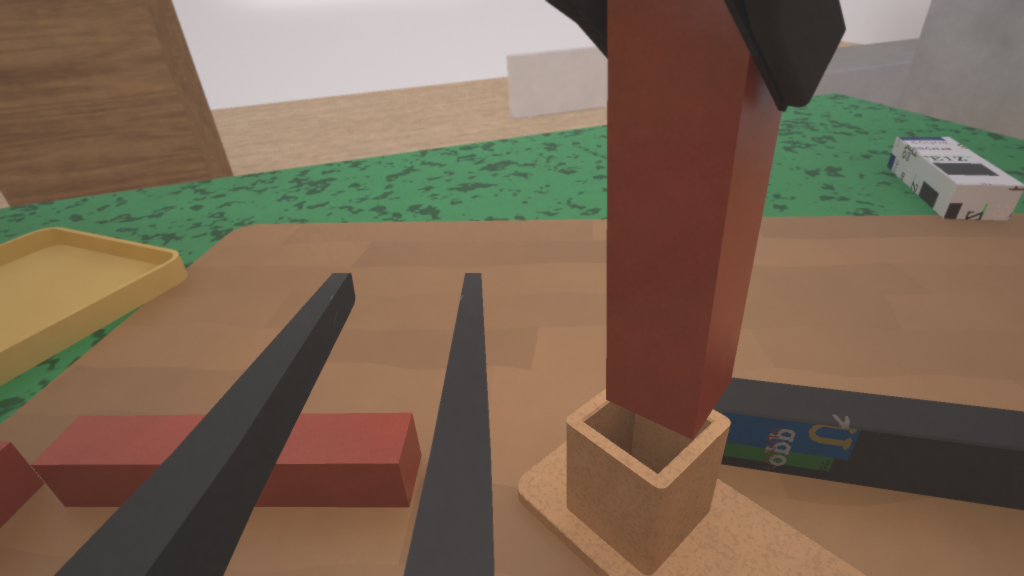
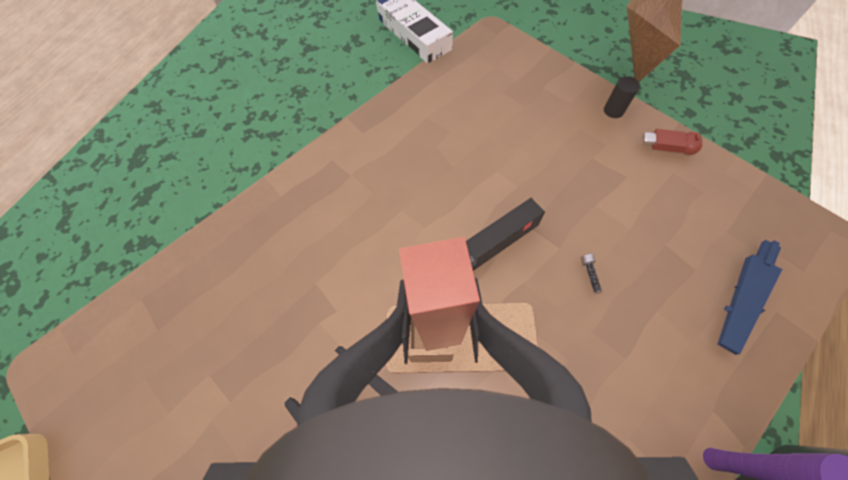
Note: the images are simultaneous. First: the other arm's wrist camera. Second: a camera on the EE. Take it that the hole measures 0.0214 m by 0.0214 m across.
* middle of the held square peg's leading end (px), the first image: [668, 390]
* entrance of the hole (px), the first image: [647, 420]
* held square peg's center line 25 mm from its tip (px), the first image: [678, 293]
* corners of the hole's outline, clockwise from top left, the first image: [583, 420], [638, 378], [712, 421], [658, 472]
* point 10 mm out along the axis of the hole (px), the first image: [651, 389]
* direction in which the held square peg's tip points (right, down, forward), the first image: [0.09, 0.81, 0.57]
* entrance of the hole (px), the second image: [429, 329]
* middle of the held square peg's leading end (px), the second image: [440, 330]
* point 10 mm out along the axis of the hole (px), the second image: [428, 326]
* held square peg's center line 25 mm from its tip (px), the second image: [439, 322]
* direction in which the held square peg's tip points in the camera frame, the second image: [0.04, 0.36, 0.93]
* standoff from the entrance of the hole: 1.6 cm
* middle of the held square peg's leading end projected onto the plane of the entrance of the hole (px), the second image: [440, 335]
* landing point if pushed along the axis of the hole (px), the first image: [661, 444]

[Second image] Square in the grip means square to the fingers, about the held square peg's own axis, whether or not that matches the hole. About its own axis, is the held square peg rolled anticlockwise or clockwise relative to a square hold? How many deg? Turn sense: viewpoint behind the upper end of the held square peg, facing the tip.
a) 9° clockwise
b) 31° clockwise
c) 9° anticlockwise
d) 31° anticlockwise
c

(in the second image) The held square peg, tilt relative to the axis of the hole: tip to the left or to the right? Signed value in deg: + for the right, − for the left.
0

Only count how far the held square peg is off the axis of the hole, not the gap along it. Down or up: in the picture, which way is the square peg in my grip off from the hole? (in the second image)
down

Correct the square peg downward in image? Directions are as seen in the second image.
No

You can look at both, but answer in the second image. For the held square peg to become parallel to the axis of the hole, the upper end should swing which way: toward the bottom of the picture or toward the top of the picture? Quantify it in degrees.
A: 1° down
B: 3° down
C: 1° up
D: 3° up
D

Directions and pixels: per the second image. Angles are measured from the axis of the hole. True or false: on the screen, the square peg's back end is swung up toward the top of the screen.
False

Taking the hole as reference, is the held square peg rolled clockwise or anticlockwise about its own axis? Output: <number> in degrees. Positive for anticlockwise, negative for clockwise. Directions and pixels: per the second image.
9

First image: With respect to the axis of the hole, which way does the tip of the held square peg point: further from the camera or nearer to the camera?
further

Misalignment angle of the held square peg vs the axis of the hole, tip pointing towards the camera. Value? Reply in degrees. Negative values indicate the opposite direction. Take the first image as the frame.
-3

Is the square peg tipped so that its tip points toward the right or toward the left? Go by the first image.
Its tip points toward the right.
